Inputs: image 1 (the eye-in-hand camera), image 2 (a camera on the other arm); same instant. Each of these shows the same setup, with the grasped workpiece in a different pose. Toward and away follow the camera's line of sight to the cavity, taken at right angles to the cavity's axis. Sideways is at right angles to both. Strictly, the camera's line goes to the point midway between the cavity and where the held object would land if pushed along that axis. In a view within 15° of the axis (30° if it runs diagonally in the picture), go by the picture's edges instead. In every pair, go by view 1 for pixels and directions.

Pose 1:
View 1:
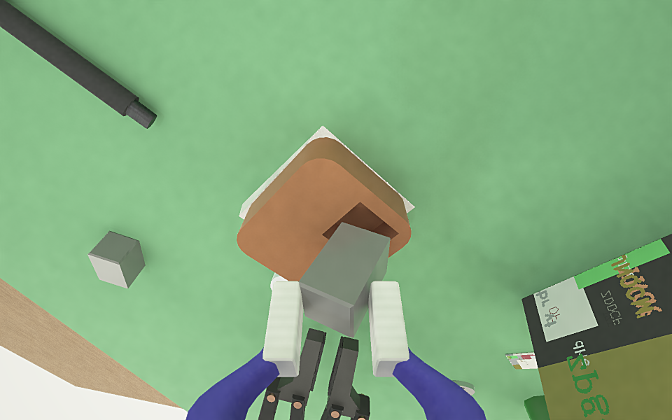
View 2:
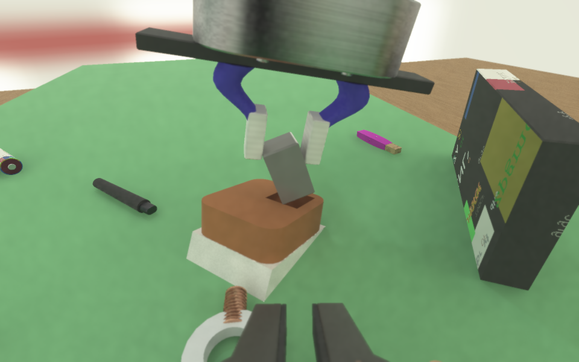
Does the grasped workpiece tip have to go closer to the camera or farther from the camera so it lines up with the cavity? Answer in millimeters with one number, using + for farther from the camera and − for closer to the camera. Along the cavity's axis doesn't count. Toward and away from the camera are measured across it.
-1.9

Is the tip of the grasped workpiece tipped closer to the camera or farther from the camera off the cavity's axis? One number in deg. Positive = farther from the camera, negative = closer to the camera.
-5
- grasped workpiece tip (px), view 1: (365, 245)
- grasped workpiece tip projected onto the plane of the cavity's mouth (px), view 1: (365, 237)

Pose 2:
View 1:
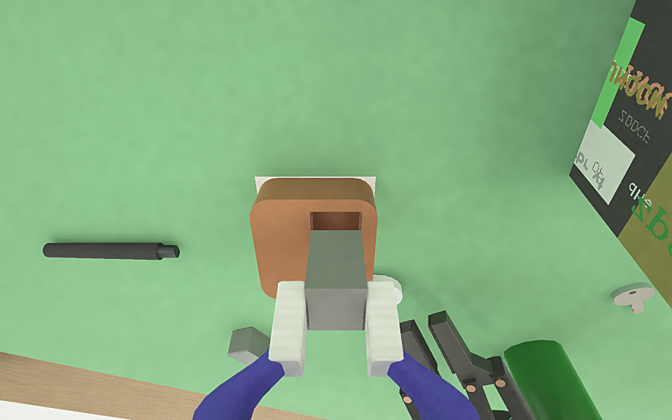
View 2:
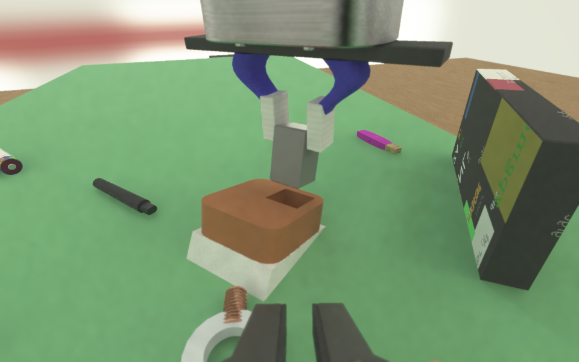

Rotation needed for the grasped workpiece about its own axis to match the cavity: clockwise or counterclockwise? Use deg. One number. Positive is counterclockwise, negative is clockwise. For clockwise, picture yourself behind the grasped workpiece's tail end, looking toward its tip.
0

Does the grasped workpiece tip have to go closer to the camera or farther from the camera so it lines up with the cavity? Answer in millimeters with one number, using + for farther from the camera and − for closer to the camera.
0.0

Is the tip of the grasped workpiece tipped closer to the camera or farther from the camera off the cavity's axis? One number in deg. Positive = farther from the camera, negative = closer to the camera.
0
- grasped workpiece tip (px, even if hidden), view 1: (336, 248)
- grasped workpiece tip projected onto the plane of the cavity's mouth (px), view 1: (336, 233)

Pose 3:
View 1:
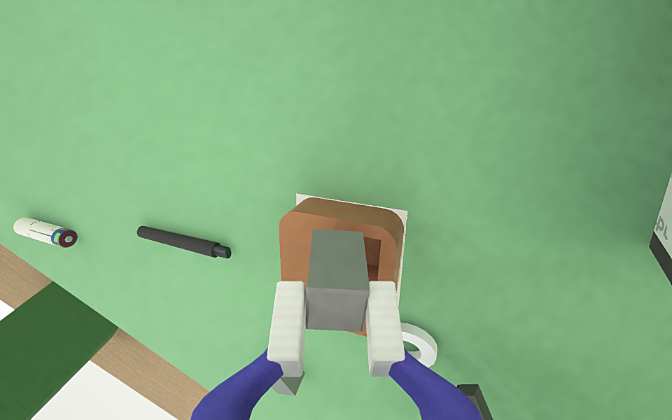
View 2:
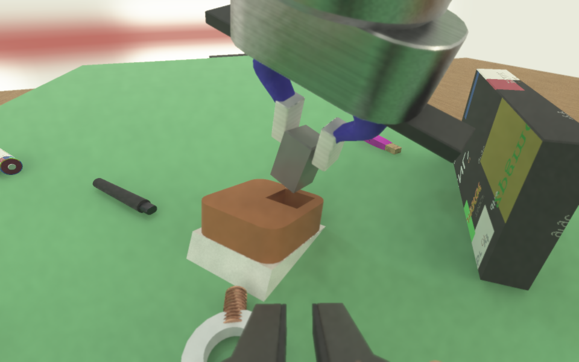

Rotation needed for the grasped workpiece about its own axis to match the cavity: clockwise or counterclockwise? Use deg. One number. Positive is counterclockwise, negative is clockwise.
4

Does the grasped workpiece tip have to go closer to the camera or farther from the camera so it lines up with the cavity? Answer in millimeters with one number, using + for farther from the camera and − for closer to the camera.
4.2
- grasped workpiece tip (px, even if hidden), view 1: (336, 248)
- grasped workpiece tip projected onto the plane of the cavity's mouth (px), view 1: (342, 239)

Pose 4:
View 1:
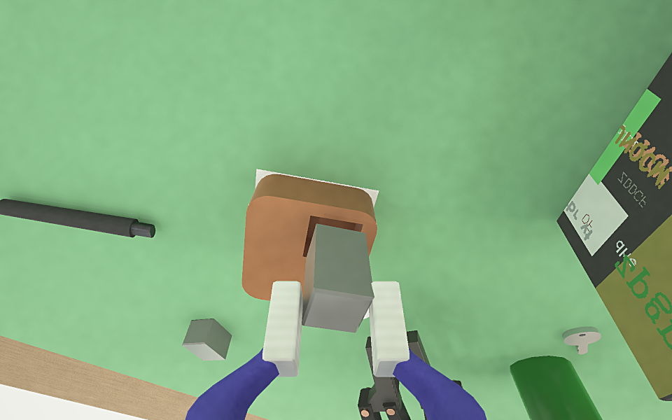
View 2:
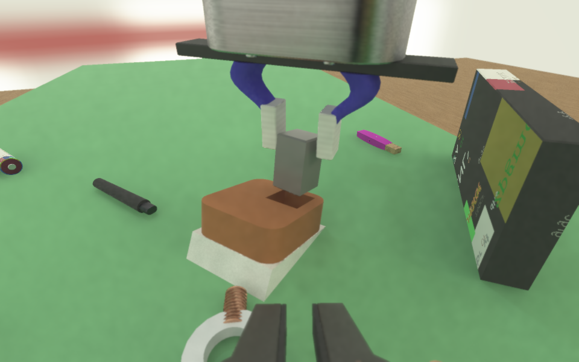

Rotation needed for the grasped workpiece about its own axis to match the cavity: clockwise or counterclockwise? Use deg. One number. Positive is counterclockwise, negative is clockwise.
3

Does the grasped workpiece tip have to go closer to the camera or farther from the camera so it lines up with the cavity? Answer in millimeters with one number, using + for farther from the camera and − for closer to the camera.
2.8

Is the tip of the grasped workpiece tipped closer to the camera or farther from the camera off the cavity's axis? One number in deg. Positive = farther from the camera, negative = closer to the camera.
-5
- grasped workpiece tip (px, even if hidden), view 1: (334, 244)
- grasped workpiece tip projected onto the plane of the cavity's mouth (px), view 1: (334, 235)

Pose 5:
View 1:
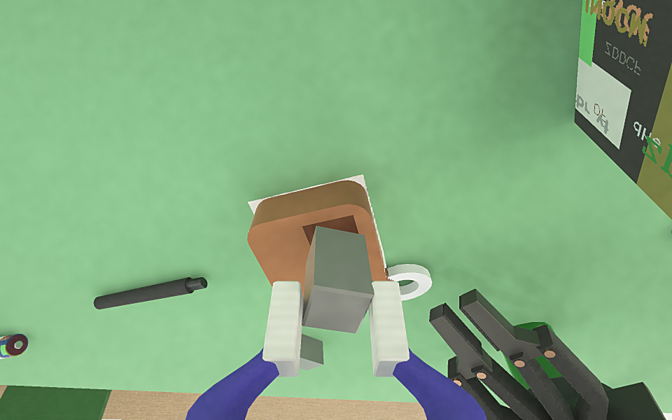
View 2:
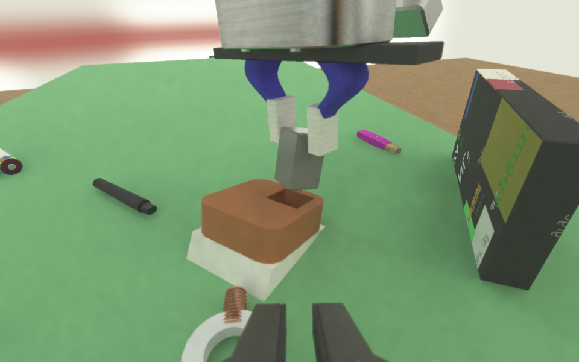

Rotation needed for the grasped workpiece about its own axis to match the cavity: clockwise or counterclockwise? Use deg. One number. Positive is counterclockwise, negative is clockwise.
29

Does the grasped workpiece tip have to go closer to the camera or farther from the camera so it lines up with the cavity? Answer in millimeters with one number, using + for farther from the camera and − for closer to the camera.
2.7

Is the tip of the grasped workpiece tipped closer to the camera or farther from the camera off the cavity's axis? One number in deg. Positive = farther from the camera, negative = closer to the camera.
2
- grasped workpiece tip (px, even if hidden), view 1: (334, 247)
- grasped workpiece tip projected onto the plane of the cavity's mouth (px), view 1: (334, 235)

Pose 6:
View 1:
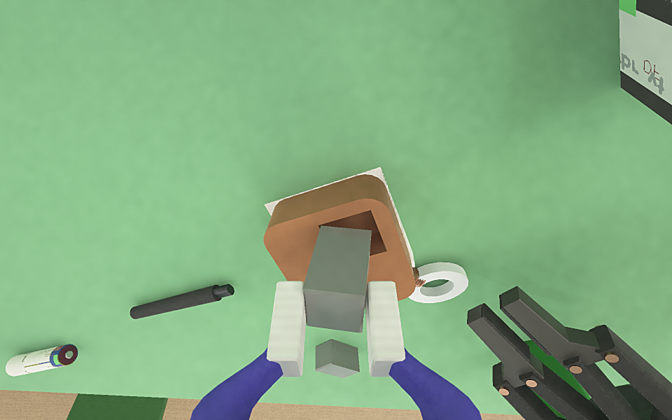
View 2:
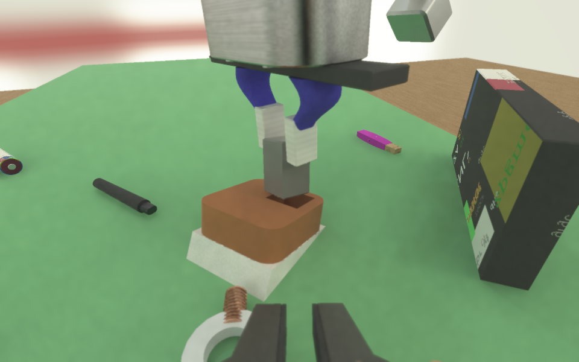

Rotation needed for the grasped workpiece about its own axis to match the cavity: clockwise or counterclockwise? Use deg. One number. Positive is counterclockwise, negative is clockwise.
21

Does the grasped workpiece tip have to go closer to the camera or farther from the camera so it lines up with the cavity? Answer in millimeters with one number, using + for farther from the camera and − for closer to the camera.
-1.3

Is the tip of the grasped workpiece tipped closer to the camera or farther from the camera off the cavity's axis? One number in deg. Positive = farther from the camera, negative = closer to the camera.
-3
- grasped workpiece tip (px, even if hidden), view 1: (346, 245)
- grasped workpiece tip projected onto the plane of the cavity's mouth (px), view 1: (346, 241)
